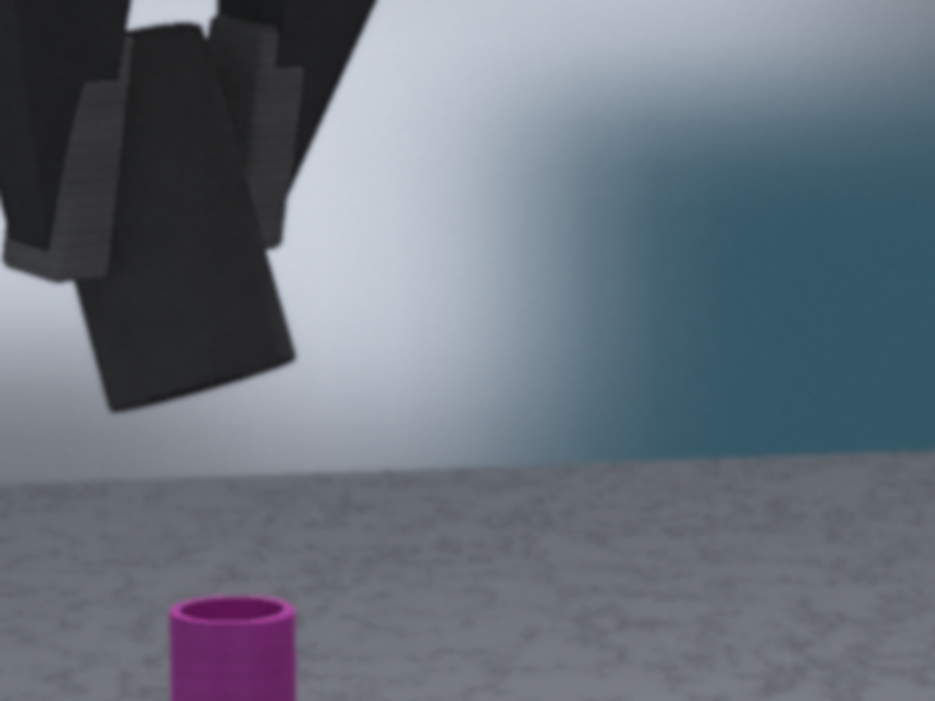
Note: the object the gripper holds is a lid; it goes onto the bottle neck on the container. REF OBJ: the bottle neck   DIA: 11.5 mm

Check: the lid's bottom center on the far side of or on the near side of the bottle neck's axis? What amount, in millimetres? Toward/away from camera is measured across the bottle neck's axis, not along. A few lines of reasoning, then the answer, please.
Bottom at (204, 387), bottle neck at (232, 609)
Gap along the axis ≈ 20.8 mm
Pushed straight on, it lands at (208, 617)
Its miss has a component of 7.2 px to the near side
Scale that way ≈ 2.59 px/mm
Offset = 7.2 / 2.59 = 2.8 mm
Answer: near side, 2.8 mm
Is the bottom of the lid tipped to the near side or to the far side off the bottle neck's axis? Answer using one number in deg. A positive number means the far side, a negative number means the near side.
-12
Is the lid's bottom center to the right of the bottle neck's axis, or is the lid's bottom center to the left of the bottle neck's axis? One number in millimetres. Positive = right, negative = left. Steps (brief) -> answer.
Bottom at (204, 387), bottle neck at (232, 609)
Gap along the axis ≈ 20.8 mm
Pushed straight on, it lands at (208, 617)
Its miss has a component of 23.8 px left
Scale that way ≈ 11.12 px/mm
Offset = 23.8 / 11.12 = 2.1 mm
Answer: -2.1
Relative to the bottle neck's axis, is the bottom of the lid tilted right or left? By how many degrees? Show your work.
Bottom at (204, 387)
20 mm back along its center line: (143, 172)
If it were straight, that would be at (200, 162)
The difference has a component of 57.0 px left
At about 11.24 px/mm, that's 57.0 / 11.24 = 5.1 mm
Its upper end leans asin(5.1 / 20) = 15° that way, so its bottom points right
Answer: right, 15°
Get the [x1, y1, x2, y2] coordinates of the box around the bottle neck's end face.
[168, 594, 295, 624]
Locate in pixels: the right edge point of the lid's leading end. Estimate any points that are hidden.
(298, 360)
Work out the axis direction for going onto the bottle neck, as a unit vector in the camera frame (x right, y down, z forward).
[0.02, 1.00, 0.07]
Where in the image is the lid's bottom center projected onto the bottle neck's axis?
(228, 381)
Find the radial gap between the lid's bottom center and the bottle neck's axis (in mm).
3.5 mm
